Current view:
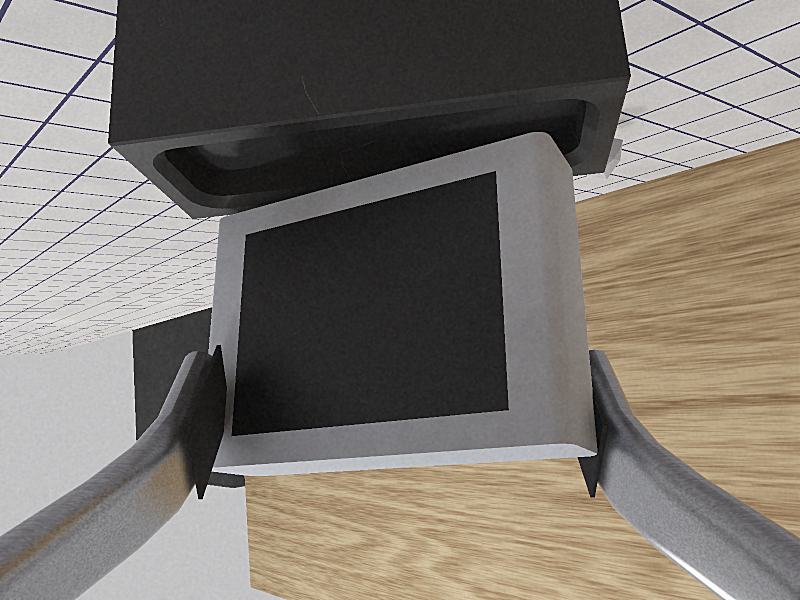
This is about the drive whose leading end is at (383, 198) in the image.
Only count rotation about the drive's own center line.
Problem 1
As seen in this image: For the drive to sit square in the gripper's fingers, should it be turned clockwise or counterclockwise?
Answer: Clockwise
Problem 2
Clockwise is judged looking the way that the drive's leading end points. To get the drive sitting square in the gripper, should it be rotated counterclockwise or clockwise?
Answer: Clockwise
